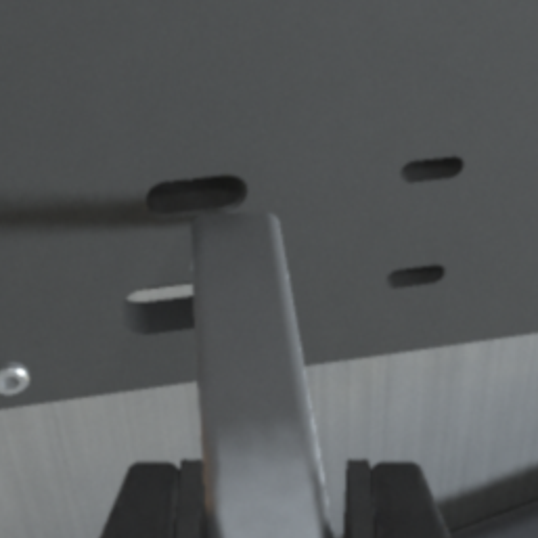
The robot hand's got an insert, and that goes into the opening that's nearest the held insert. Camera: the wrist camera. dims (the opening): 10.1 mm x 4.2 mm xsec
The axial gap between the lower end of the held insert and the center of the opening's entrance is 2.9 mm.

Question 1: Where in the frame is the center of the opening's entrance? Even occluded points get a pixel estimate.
(195, 197)
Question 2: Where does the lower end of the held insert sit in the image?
(234, 224)
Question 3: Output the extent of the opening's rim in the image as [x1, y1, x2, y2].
[146, 177, 243, 216]
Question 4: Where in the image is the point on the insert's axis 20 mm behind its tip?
(246, 327)
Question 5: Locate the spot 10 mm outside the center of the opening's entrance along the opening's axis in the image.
(213, 262)
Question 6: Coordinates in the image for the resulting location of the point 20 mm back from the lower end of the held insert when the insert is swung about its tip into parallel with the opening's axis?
(278, 365)
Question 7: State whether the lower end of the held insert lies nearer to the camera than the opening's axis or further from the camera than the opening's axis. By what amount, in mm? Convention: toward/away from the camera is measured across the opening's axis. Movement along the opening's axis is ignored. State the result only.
2.5 mm further
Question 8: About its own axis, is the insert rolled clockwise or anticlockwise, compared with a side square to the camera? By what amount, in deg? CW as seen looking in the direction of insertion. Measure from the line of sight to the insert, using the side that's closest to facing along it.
4° clockwise
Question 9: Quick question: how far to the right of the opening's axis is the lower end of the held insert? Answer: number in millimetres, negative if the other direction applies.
3.0
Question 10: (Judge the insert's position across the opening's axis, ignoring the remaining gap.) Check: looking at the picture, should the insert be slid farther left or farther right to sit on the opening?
Farther left
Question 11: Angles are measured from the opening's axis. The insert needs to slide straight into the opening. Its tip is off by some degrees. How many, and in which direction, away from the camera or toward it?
15 degrees, away from the camera.
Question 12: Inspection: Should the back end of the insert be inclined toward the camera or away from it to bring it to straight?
The back end should be inclined 15° away from the camera.
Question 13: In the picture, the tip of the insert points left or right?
right
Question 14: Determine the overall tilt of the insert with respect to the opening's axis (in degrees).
16
